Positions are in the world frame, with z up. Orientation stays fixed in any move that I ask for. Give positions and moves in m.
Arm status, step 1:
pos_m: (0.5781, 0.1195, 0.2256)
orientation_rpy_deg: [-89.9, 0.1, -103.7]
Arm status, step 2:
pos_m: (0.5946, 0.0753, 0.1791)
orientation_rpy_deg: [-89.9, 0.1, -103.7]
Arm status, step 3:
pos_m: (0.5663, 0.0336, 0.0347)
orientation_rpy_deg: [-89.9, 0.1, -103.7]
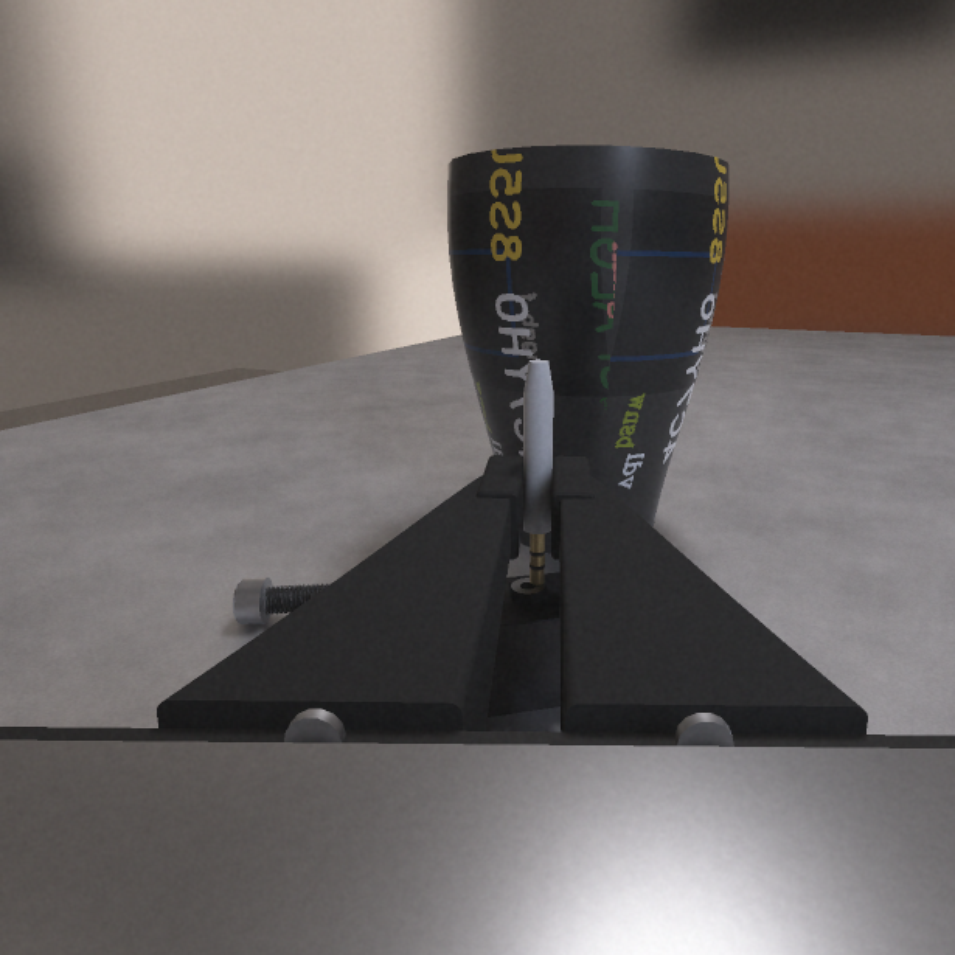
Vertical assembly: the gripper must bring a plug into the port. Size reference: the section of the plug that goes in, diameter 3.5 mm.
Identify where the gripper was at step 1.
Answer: (0.5781, 0.1195, 0.2256)
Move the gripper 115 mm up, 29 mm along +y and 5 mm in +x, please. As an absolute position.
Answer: (0.5713, 0.0626, 0.1497)
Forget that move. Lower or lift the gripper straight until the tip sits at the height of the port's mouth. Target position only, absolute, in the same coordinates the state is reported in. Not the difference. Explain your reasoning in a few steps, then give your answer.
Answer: Now at (0.5663, 0.0336, 0.0347)
Move by (0.0000, 0.0000, -0.0002)
x: 0.5663 + 0.0000 = 0.5663
y: 0.0336 + 0.0000 = 0.0336
z: 0.0347 - 0.0002 = 0.0345
Final answer: (0.5663, 0.0336, 0.0345)
